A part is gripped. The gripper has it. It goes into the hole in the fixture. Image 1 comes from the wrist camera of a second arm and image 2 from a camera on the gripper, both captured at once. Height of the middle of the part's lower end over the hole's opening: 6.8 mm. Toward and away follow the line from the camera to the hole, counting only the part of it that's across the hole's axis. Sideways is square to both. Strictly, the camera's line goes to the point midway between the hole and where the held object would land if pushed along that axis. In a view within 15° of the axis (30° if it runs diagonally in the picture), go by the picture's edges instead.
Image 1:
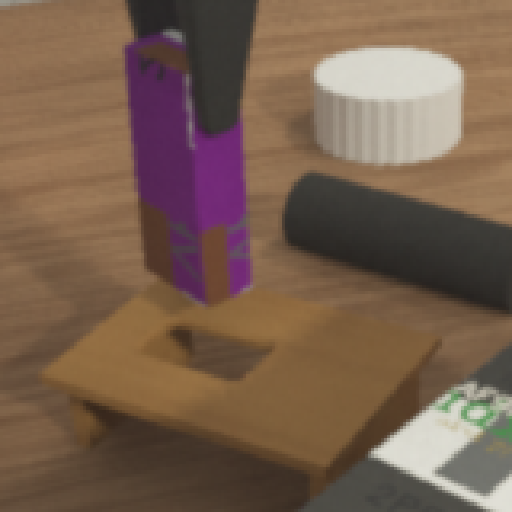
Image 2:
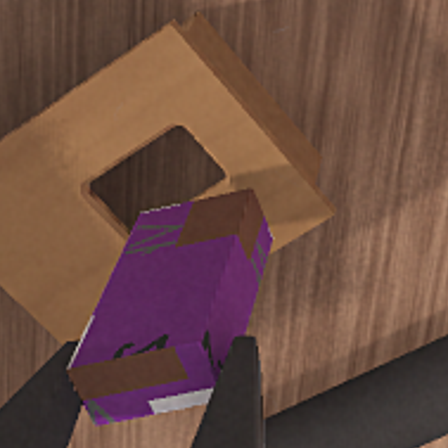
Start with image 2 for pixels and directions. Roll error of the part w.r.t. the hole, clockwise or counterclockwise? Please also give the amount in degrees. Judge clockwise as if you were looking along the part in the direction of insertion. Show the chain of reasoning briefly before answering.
Across its tip, its midline runs from (151, 238) to (264, 213)
Matched to the hole, that would run from (162, 254) to (253, 196)
So it's rolled about 20° clockwise
Final answer: 20 degrees clockwise
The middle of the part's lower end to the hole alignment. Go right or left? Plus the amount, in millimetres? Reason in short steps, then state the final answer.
Tip at (207, 225), hole at (155, 184)
Gap along the axis ≈ 6.8 mm
Pushed straight in, it lands at (216, 202)
Its miss has a component of 63.2 px right
Scale that way ≈ 6.91 px/mm
Offset = 63.2 / 6.91 = 9.1 mm
Final answer: 9.1 mm left
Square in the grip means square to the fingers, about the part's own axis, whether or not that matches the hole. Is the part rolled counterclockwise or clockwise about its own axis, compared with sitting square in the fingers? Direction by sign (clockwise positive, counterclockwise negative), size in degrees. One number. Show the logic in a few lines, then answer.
Across its tip, its midline runs from (151, 238) to (264, 213)
Square in the fingers, that would run from (147, 227) to (267, 224)
So it's rolled about 12° counterclockwise
Final answer: -12
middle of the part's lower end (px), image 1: (197, 279)
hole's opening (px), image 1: (203, 346)
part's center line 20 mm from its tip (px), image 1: (188, 164)
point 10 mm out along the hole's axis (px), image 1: (198, 290)
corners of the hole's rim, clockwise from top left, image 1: (133, 348), (173, 315), (274, 343), (236, 380)
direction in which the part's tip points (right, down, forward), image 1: [-0.05, 0.82, 0.57]
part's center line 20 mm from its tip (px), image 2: (178, 301)
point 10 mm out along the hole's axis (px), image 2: (139, 218)
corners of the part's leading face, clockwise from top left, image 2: (139, 211), (253, 186), (274, 239), (163, 263)
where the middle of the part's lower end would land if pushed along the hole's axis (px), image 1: (201, 315)
